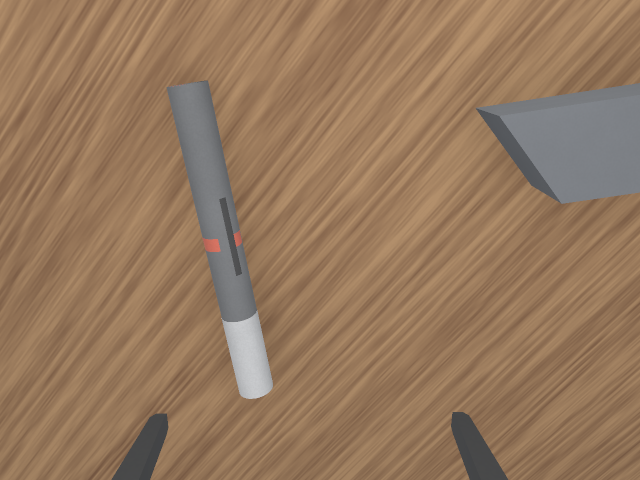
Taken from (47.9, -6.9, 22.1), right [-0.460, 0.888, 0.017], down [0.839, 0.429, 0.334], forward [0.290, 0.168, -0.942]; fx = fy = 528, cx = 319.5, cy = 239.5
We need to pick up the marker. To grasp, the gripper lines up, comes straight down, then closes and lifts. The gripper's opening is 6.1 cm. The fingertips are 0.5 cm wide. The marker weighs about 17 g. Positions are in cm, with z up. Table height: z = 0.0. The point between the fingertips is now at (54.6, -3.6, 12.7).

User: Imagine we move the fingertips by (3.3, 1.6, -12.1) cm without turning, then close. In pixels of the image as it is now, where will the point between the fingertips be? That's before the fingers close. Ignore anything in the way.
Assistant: (308, 311)

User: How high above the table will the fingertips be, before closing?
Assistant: 0.6 cm

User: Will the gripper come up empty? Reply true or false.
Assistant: true
